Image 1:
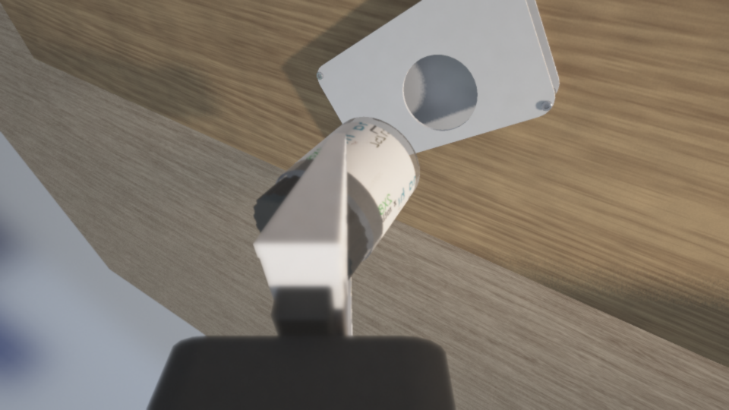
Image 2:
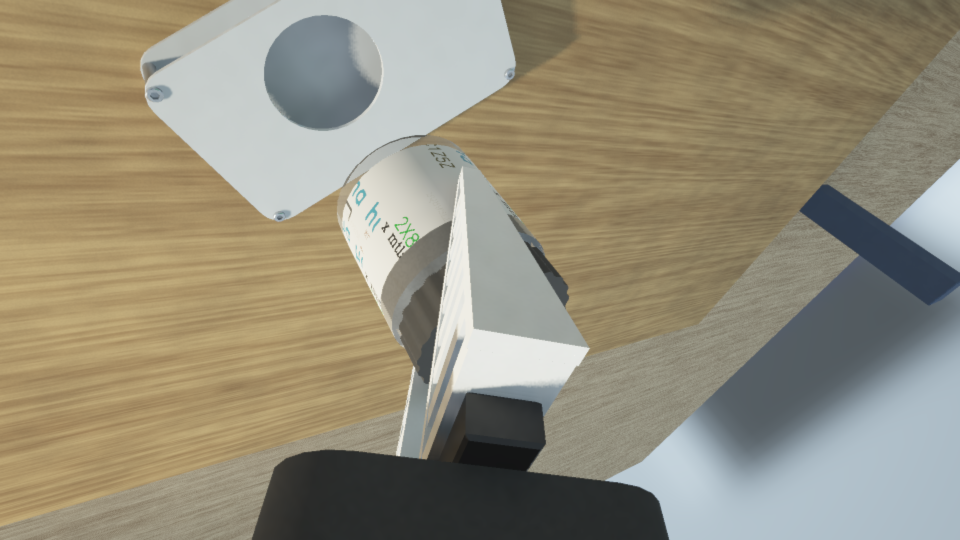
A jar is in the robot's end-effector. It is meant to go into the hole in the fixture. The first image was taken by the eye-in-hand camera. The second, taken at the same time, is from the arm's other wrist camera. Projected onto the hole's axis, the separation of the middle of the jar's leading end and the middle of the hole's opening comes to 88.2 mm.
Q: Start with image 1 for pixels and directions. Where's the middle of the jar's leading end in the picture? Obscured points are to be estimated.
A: [376, 160]
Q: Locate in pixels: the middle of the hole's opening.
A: [438, 95]
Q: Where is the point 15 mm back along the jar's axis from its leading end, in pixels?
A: [361, 176]
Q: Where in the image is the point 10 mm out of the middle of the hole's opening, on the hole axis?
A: [432, 101]
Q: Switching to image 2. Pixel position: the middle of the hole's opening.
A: [327, 77]
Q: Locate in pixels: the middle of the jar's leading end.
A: [406, 195]
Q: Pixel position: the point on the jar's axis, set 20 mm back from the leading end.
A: [430, 232]
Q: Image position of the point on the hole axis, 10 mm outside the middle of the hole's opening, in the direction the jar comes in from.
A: [333, 88]
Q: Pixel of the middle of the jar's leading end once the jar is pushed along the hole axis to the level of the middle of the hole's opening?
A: [329, 77]
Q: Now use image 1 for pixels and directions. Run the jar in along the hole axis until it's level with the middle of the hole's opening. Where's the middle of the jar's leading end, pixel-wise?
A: [436, 94]
